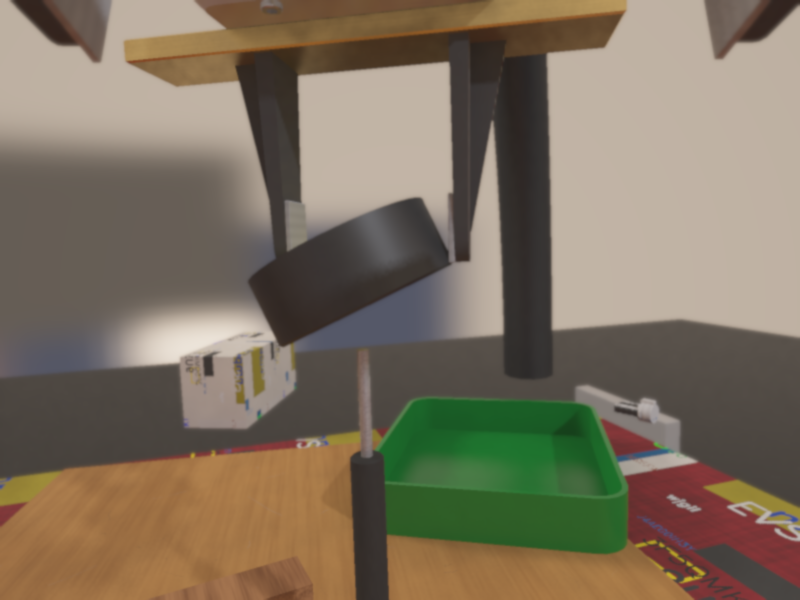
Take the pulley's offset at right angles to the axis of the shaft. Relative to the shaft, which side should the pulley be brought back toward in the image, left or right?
Left
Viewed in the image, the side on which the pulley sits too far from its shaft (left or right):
Right
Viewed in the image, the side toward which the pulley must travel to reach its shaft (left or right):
Left
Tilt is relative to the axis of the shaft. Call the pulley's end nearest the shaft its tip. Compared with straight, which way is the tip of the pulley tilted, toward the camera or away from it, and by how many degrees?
Toward the camera, 6°
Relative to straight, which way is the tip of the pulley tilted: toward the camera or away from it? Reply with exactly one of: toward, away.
toward
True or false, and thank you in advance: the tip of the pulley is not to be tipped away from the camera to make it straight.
False
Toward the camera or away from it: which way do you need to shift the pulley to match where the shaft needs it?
Toward
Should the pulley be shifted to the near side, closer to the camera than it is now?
Yes
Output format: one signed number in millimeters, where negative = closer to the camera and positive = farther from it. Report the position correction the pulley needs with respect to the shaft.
-7
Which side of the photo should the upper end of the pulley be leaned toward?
The right.
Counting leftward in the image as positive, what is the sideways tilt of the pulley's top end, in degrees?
24°
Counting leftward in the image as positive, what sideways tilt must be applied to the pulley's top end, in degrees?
-24°
